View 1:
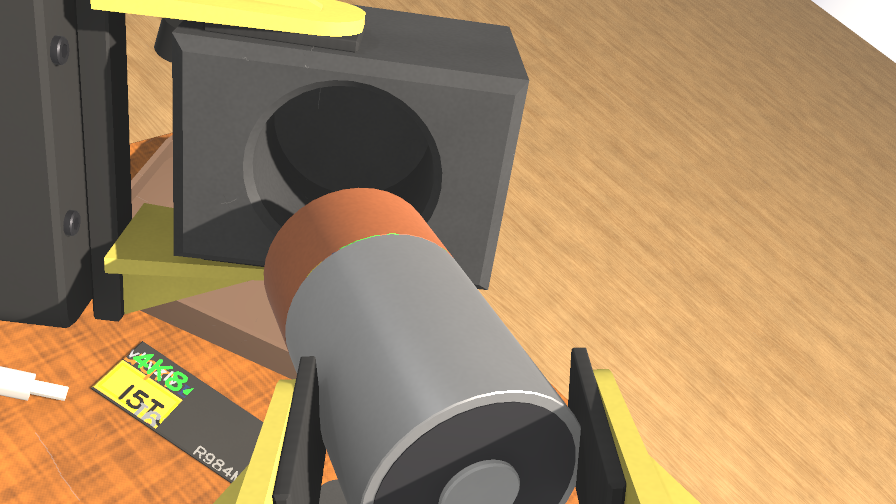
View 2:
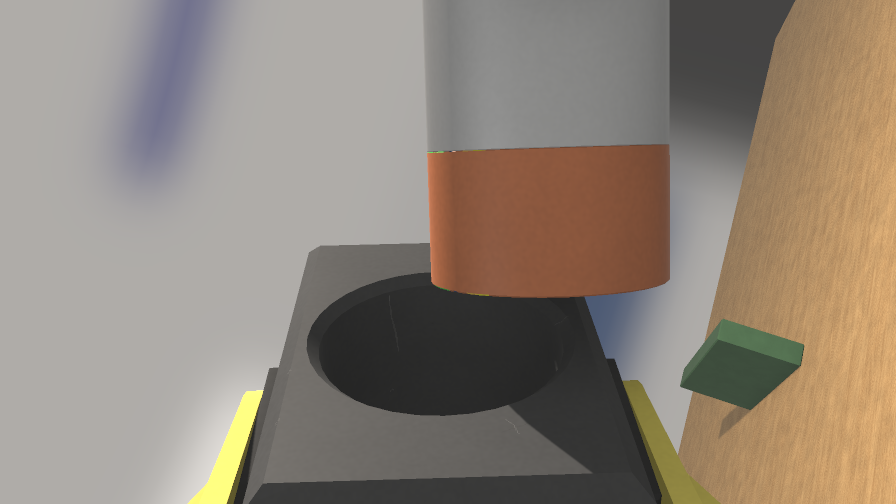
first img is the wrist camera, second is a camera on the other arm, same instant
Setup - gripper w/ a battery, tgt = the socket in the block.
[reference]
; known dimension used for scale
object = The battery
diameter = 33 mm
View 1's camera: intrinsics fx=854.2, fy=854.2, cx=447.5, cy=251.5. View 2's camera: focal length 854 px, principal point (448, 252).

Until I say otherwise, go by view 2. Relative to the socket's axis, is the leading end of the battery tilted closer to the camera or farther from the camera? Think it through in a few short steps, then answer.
If it were straight, the battery would be seen about 62° from end-on
It's seen about 82° from end-on
Its back end leans 82 - 62 = 20° farther from the camera, so its leading end points closer to the camera
So: closer
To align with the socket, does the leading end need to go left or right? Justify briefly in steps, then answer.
Leading end at (548, 280), socket at (440, 333)
Gap along the axis ≈ 6.4 mm
Pushed straight in, it lands at (547, 319)
Its miss has a component of 106.1 px right
Scale that way ≈ 7.06 px/mm
Offset = 106.1 / 7.06 = 15.0 mm
So: left
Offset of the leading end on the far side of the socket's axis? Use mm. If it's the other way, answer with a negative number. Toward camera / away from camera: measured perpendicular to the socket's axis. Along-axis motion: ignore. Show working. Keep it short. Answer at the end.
View 2: leading end at (548, 280), socket at (440, 333)
View 1: leading end at (350, 265), socket at (343, 176)
Let g be the gap along the axis, d the offset away from view 2's camera, and s the offset to the right in view 2
s ≈ 15.0 mm
In view 2 it looks 7.2 mm out along the axis: 0.85 g + 0.53 d - 0.04 s = 7.2
In view 1 it looks 4.4 mm across the axis (right is positive): 1.0 d = 4.4
Solving: g = 6.4 mm, d = 4.4 mm
So: 4.4
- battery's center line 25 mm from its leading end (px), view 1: (391, 339)
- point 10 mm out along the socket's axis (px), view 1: (338, 199)
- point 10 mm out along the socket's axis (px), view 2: (439, 270)
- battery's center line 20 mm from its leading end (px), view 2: (546, 136)
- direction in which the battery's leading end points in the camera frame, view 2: [0.03, 0.99, 0.11]
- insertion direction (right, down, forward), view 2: [0.01, 0.90, 0.44]
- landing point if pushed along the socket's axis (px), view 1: (352, 249)
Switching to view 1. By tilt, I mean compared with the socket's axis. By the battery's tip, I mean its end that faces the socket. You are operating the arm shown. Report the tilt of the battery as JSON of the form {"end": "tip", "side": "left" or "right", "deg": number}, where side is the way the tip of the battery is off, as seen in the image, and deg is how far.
{"end": "tip", "side": "left", "deg": 20}
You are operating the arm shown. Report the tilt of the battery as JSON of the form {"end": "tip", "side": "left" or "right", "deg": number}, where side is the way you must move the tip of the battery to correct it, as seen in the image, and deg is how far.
{"end": "tip", "side": "right", "deg": 20}
